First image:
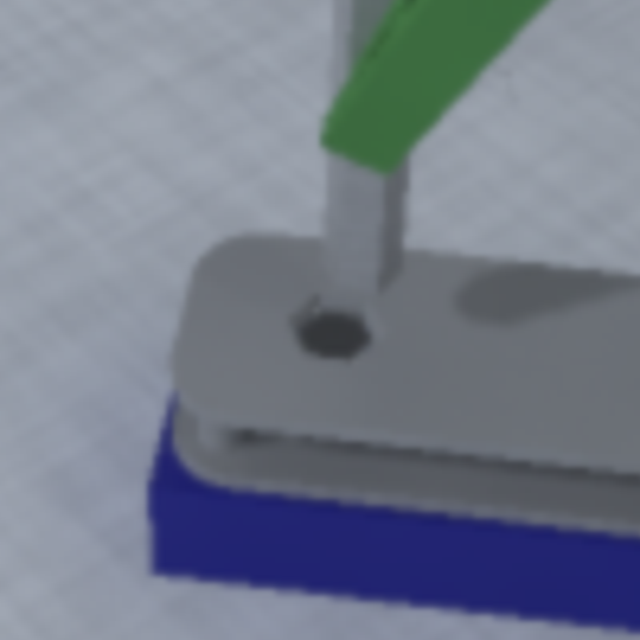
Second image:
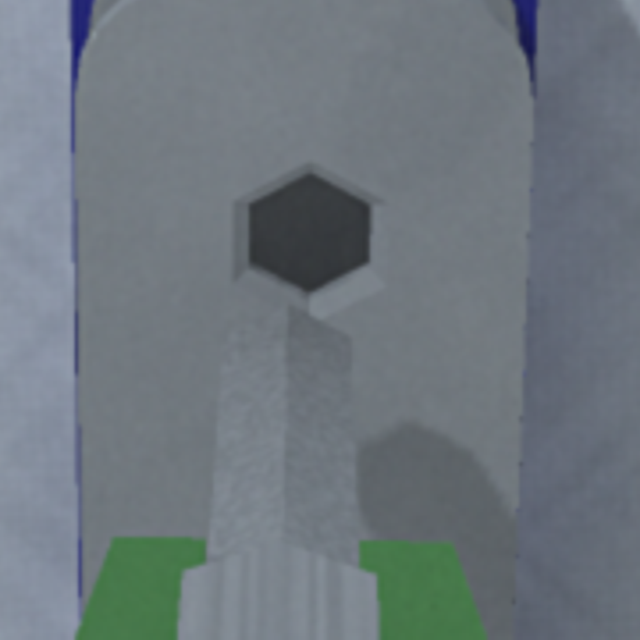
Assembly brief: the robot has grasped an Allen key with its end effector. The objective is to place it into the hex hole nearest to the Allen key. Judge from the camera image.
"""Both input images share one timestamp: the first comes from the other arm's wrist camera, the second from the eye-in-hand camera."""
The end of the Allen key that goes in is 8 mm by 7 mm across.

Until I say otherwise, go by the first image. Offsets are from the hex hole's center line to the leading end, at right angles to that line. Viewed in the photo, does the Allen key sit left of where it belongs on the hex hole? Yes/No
No

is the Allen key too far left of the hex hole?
no

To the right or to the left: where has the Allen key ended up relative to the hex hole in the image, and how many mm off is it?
To the right, 2.4 mm

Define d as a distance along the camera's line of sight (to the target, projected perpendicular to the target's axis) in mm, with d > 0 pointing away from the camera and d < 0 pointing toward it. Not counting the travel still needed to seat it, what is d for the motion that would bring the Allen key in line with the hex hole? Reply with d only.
1.5

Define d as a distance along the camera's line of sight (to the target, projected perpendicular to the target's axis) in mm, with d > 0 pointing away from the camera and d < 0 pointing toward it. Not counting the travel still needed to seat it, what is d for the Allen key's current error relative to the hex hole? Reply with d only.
-1.5
